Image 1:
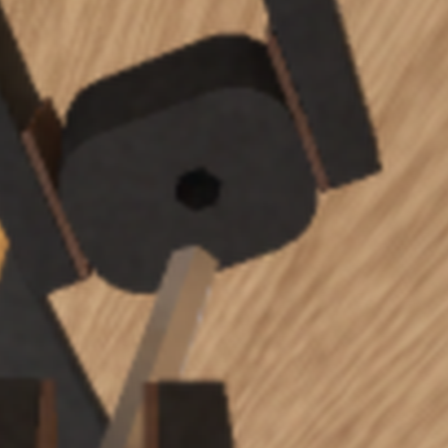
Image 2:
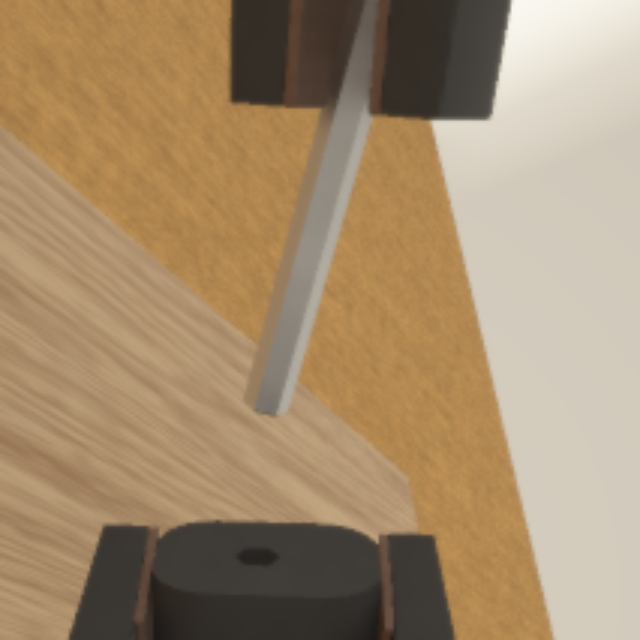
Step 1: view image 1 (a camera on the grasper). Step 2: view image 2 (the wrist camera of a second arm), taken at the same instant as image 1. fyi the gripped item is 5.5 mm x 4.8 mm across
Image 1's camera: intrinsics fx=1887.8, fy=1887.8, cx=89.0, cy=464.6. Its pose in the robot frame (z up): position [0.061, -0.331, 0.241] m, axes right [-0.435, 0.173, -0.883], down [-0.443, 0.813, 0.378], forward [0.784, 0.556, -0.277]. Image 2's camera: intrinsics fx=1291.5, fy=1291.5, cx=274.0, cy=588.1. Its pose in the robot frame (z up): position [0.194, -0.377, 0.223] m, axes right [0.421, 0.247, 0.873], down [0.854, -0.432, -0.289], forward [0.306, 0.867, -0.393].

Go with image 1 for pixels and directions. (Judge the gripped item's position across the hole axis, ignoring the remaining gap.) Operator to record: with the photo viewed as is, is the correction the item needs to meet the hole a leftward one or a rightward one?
Rightward
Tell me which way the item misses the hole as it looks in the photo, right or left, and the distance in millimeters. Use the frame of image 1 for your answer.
Left, 0.9 millimeters
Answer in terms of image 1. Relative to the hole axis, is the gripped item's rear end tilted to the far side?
Yes
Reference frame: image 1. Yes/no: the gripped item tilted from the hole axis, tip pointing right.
Yes
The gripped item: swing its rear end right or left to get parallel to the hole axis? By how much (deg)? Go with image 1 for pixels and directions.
13° right
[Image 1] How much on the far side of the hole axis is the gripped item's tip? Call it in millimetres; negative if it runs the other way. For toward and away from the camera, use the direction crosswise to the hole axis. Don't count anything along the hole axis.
-1.2
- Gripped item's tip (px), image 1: x=194, y=265
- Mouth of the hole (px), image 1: x=197, y=189
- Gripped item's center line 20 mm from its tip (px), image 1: x=155, y=376
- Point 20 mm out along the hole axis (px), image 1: x=203, y=274
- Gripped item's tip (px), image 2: x=264, y=408
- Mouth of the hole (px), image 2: x=257, y=556
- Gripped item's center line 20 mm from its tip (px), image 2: x=310, y=242
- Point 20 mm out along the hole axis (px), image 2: x=260, y=405
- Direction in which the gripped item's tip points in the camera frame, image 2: [-0.26, 0.86, 0.44]
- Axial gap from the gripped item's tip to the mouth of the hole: 20.1 mm
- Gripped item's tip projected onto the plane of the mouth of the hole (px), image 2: x=261, y=561
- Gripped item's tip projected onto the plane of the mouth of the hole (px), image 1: x=189, y=180
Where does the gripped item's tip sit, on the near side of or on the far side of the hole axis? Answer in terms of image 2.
Near side
